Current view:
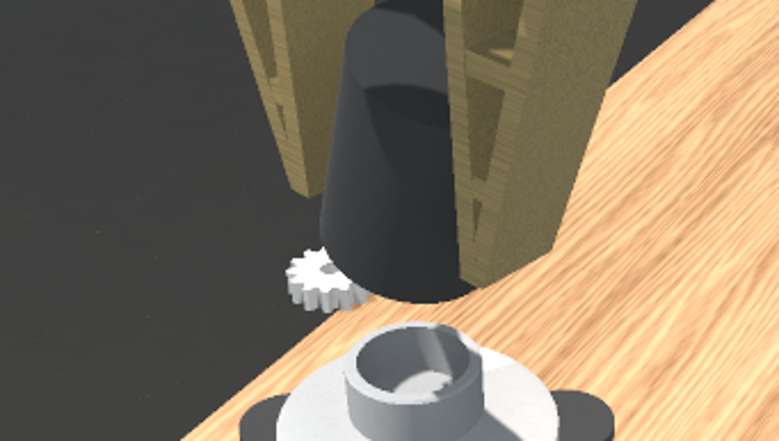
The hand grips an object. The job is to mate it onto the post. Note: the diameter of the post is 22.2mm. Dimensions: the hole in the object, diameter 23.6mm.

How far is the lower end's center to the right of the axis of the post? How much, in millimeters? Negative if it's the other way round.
0.7
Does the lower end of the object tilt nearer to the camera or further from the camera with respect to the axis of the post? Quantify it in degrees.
further, 13.6°
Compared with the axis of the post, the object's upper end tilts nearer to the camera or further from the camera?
nearer
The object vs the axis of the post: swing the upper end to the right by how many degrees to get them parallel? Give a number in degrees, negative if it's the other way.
-11.6
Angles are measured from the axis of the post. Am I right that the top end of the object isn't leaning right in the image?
No
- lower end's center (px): [409, 238]
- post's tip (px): [413, 359]
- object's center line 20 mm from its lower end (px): [431, 132]
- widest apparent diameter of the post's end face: 134 px
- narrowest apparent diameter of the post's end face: 79 px
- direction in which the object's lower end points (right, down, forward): [-0.19, 0.55, 0.81]
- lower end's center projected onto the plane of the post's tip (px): [417, 361]
